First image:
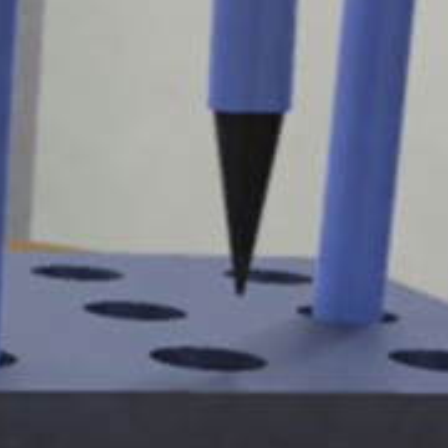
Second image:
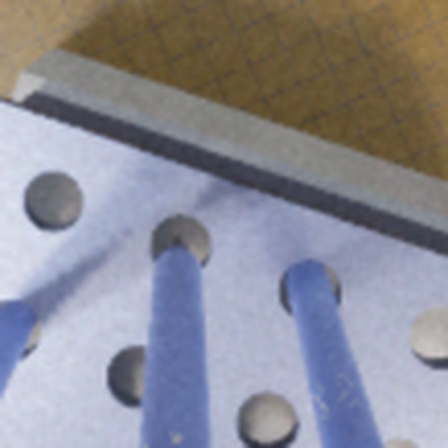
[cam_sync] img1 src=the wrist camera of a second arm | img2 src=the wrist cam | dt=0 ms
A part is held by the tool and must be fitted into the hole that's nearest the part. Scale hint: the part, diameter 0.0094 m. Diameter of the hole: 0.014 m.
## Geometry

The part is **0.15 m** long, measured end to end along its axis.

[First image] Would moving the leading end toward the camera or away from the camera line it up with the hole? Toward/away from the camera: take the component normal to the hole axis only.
away
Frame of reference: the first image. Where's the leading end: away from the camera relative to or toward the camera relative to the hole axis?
toward
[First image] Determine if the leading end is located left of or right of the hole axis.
right
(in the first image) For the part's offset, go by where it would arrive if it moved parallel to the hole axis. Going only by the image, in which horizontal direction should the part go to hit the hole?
Leftward
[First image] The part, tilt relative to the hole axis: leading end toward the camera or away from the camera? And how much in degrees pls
0°
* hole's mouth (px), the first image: (208, 358)
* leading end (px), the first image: (239, 294)
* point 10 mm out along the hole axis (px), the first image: (215, 274)
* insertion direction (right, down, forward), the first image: [-0.05, 0.97, 0.23]
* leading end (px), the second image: (178, 237)
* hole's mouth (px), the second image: (180, 246)
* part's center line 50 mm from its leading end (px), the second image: (176, 335)
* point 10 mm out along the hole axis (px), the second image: (179, 261)
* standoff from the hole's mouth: 8.3 mm
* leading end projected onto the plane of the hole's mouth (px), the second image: (179, 226)
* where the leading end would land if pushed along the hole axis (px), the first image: (233, 366)
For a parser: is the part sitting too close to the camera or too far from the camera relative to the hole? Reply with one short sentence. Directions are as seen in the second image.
It is too close to the camera.
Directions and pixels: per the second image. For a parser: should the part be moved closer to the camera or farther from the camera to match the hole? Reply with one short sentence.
It should be moved farther from the camera.
